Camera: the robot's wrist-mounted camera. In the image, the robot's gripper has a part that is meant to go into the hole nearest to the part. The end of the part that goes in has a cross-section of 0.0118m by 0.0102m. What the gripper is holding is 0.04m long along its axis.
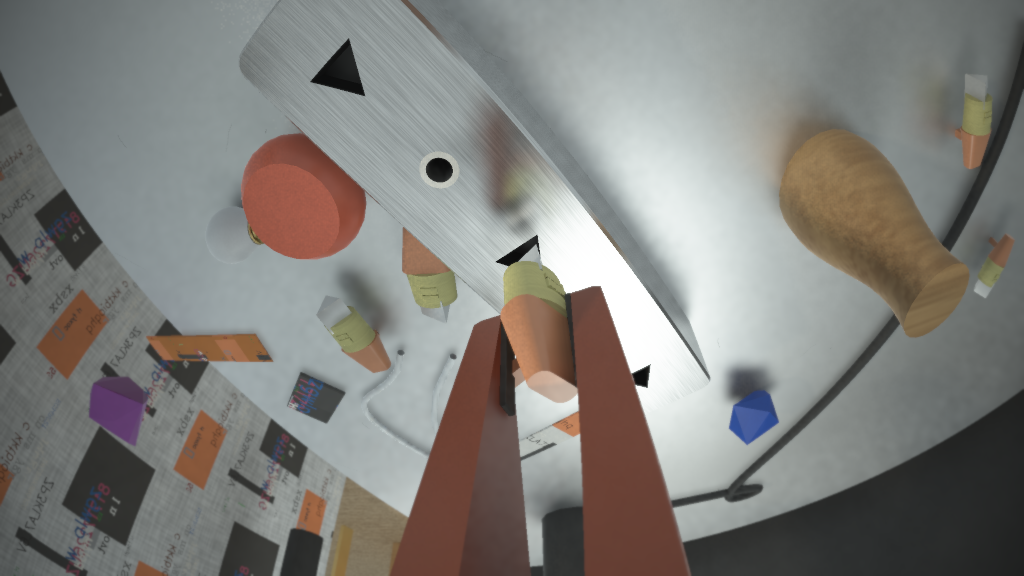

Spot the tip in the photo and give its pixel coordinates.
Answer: (529, 266)

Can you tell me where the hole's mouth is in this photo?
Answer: (525, 258)

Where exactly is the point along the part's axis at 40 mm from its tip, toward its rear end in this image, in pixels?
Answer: (552, 387)

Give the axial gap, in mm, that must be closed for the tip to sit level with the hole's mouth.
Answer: 8.8 mm

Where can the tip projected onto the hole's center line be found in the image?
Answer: (525, 278)

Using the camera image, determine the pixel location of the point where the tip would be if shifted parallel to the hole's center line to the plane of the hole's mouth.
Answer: (528, 247)

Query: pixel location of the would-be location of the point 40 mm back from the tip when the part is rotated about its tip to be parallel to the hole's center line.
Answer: (532, 399)

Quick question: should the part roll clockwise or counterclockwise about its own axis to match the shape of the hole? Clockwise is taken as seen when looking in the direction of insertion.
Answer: clockwise

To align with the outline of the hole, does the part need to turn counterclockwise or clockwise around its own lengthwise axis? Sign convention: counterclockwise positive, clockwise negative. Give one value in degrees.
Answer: -8

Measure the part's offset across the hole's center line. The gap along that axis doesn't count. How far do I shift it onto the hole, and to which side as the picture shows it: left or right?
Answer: 1.0 mm to the left

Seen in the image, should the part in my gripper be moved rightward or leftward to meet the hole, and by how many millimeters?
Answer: Leftward, 1.0 mm

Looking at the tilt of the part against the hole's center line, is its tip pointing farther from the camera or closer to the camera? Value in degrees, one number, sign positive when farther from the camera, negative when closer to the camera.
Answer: 5

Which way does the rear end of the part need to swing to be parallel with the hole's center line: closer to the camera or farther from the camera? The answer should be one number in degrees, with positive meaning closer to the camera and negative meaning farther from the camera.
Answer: -5

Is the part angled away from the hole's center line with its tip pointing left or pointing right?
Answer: left

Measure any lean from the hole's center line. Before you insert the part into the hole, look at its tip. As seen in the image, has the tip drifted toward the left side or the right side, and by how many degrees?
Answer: The left side, 5 degrees

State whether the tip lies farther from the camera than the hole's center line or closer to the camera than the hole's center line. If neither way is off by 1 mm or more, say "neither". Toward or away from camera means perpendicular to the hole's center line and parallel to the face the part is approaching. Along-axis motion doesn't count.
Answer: closer

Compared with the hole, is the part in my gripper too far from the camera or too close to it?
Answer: It's too close to the camera.
